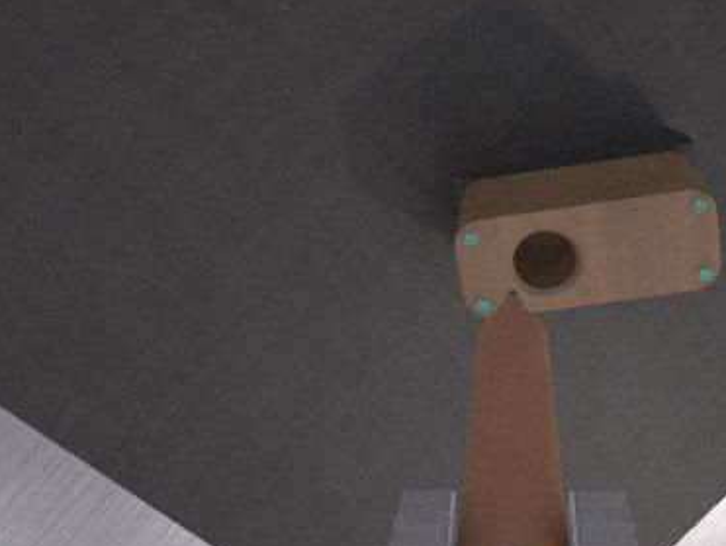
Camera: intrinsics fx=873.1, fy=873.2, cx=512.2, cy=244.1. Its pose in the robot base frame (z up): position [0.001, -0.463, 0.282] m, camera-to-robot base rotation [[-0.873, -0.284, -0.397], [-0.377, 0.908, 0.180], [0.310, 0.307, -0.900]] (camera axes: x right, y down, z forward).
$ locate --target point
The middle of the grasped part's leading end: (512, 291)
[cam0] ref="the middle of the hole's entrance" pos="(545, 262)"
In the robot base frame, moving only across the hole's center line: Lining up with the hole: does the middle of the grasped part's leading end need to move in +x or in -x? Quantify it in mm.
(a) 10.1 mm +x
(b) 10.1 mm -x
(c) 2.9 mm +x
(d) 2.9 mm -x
b

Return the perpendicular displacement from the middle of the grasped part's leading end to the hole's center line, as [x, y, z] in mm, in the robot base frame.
[-10.1, -1.1, 3.0]

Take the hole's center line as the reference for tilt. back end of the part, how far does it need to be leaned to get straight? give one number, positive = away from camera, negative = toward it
+6°

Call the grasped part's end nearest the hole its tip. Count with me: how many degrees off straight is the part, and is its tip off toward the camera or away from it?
6 degrees, away from the camera.

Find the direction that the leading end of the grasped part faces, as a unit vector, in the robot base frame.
[-0.30, -0.08, -0.95]

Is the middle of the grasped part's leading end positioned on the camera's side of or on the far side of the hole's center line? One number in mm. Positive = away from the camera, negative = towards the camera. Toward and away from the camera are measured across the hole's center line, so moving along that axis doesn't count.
-3.4

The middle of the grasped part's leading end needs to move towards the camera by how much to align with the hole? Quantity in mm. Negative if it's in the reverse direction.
-3.4

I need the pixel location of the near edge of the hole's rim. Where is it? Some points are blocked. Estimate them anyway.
(544, 232)

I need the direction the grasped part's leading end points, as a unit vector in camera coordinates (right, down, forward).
[0.00, -0.28, 0.96]

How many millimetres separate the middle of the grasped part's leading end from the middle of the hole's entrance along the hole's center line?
28.6 mm

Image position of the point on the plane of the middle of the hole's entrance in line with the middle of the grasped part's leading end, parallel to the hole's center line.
(513, 253)

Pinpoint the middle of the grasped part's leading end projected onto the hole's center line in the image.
(548, 301)

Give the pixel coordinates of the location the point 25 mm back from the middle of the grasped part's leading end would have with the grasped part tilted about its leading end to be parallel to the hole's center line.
(512, 332)
